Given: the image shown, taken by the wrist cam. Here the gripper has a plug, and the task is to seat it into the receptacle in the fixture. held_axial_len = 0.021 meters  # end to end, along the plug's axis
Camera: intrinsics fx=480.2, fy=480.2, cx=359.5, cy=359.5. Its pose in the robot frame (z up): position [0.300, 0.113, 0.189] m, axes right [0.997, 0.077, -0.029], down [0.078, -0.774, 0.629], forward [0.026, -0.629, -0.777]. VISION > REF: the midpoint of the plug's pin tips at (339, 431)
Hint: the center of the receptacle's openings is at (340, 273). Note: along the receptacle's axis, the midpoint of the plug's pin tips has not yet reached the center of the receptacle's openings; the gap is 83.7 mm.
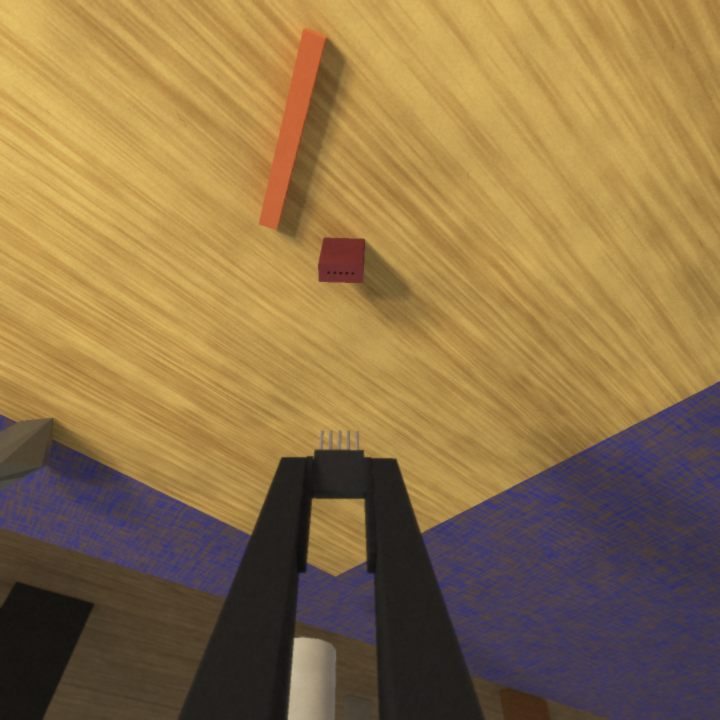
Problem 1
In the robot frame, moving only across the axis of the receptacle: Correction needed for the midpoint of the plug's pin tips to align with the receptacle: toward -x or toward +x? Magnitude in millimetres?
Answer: 5 mm -x
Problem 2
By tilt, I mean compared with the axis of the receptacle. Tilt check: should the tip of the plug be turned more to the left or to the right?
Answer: right
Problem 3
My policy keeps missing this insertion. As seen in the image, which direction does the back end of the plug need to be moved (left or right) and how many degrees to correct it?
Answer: Left, 3 degrees
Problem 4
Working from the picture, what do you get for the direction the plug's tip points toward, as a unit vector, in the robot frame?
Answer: [-0.05, 0.05, -1.00]
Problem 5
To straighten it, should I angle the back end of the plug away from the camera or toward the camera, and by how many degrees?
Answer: Toward the camera, 3 degrees
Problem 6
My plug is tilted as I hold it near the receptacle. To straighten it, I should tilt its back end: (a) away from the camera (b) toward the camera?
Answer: b
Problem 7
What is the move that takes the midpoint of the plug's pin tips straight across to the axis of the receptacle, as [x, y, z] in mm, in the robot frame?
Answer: [-5.0, 5.2, 0.0]
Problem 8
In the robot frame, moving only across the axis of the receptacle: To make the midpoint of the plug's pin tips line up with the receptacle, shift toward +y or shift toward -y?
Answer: +y
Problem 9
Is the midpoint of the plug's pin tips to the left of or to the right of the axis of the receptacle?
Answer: right
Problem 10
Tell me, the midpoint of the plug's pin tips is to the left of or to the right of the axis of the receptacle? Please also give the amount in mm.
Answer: 5 mm right
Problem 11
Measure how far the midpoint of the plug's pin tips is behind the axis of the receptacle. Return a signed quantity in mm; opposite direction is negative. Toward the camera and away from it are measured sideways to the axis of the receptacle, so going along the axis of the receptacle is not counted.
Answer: 5
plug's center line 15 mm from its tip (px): (338, 475)
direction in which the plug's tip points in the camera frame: [-0.02, -0.67, 0.74]
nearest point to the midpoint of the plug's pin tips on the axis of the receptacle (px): (323, 417)
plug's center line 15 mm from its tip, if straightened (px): (336, 473)
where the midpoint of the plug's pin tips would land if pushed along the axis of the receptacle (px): (351, 285)
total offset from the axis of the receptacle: 7 mm
